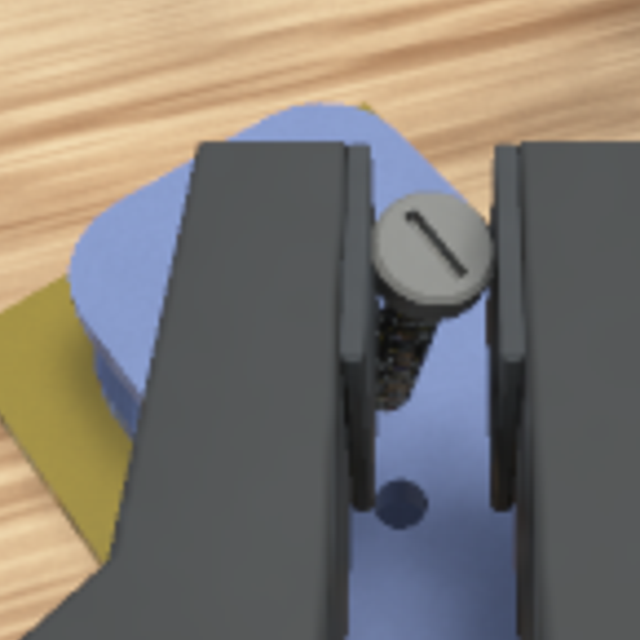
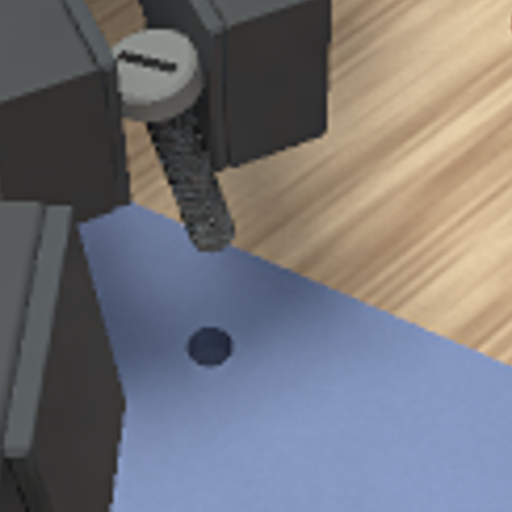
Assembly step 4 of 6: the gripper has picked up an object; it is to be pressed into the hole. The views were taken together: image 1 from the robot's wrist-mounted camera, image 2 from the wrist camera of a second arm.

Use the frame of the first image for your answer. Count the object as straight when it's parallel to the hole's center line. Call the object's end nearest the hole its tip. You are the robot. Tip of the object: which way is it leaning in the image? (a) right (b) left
b
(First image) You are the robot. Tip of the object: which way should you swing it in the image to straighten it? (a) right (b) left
a
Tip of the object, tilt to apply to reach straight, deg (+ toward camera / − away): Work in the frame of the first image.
9°
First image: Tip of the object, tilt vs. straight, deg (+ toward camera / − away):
-9°
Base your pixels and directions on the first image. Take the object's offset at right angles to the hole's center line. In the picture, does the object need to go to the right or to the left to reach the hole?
It needs to go to the right.
